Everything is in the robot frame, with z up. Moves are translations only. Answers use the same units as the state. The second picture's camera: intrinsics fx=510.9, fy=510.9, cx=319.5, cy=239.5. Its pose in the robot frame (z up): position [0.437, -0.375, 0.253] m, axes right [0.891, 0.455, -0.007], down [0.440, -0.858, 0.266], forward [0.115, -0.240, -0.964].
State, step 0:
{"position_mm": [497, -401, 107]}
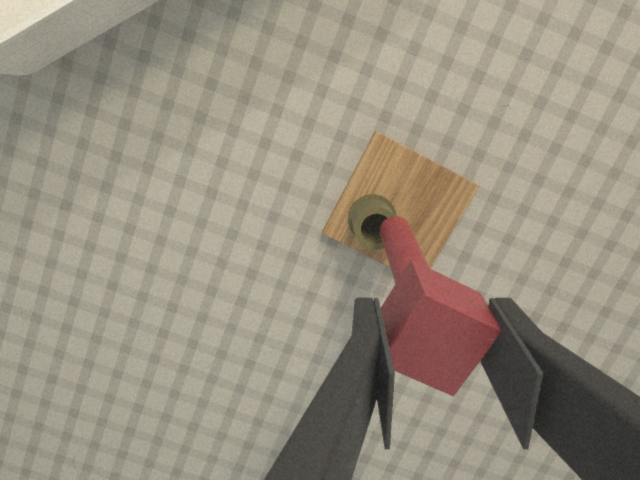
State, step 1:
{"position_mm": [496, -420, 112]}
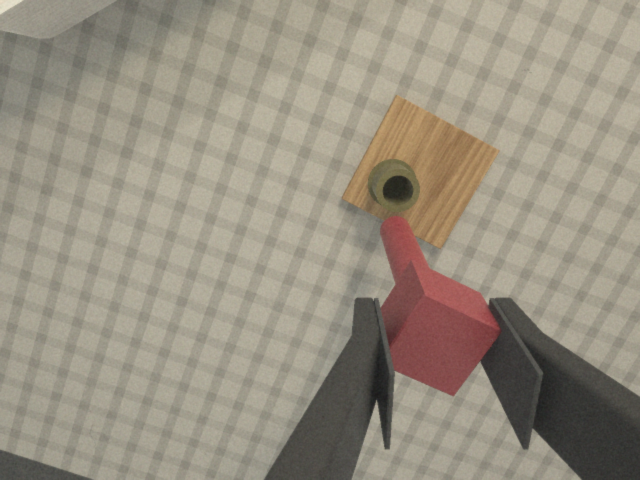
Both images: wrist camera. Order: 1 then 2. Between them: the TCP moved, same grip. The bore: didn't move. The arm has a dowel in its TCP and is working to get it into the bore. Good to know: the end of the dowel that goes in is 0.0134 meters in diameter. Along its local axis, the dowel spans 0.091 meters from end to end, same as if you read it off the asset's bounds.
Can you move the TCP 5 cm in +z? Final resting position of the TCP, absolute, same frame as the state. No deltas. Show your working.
Now at [496, -420, 112]
Move by [0, 0, 50]
x: 496 + 0 = 496
y: -420 + 0 = -420
z: 112 + 50 = 162
Final answer: [496, -420, 162]
